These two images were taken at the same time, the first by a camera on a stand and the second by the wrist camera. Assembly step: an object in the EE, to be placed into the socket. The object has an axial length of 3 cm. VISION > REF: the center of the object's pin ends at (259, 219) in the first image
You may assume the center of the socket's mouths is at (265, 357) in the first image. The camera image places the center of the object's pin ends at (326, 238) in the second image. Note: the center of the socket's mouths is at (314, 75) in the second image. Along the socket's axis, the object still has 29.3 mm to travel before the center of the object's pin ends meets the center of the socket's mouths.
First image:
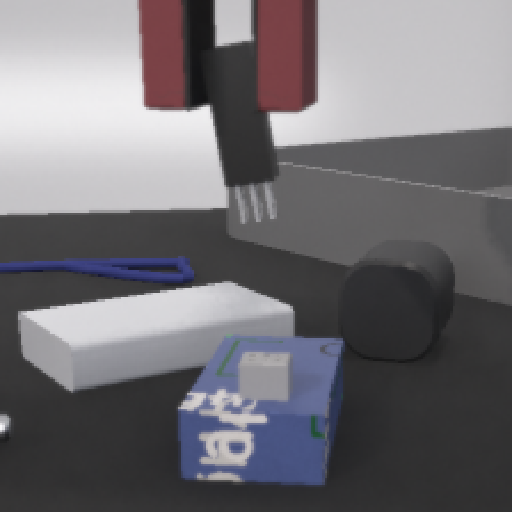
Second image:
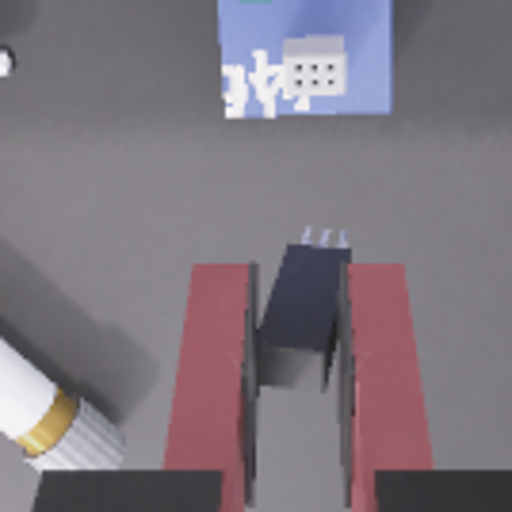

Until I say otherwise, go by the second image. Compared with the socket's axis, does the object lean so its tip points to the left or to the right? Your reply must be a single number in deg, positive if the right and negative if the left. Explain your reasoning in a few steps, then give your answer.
Tip at (326, 238)
20 mm back along its center line: (302, 322)
If it were straight, that would be at (330, 323)
The difference has a component of 27.6 px to the left
At about 7.97 px/mm, that's 27.6 / 7.97 = 3.5 mm
Its tail end leans asin(3.5 / 20) = 10° that way, so its tip points to the right
Final answer: 10
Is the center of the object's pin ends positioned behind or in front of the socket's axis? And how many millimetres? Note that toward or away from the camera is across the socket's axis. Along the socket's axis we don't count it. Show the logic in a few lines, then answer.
The second image: tip at (326, 238), socket at (314, 75)
The first image: tip at (259, 219), socket at (265, 357)
Let g be the gap along the axis, d the offset away from the second image's camera, and s the offset to the right in the second image
s ≈ 0.9 mm
In the second image it looks 22.9 mm out along the axis: 0.4 g + 0.92 d - 0.01 s = 22.9
In the first image it looks 24.2 mm out along the axis: 0.95 g - 0.3 d - 0.04 s = 24.2
Solving: g = 29.3 mm, d = 12.1 mm
Final answer: behind, 12.1 mm
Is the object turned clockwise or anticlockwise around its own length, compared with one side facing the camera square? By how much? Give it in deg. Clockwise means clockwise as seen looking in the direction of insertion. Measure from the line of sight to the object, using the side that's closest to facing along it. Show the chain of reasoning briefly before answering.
Across its tip, its midline runs from (306, 236) to (347, 240)
Square to the camera, that would run from (306, 232) to (346, 244)
So it's rolled about 13° anticlockwise
Final answer: anticlockwise, 13 degrees
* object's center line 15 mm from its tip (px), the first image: (243, 133)
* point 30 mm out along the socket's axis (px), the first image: (264, 204)
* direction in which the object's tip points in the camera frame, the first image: [0.16, 0.94, 0.31]
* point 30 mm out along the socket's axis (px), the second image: (317, 165)
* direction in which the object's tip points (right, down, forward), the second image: [0.17, -0.46, 0.87]
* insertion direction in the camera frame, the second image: [0.00, -0.46, 0.89]
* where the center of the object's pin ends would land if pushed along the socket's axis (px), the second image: (322, 143)
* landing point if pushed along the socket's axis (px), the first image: (261, 377)
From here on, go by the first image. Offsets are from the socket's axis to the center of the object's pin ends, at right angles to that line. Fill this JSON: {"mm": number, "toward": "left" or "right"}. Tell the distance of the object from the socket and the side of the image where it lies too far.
{"mm": 0.8, "toward": "left"}
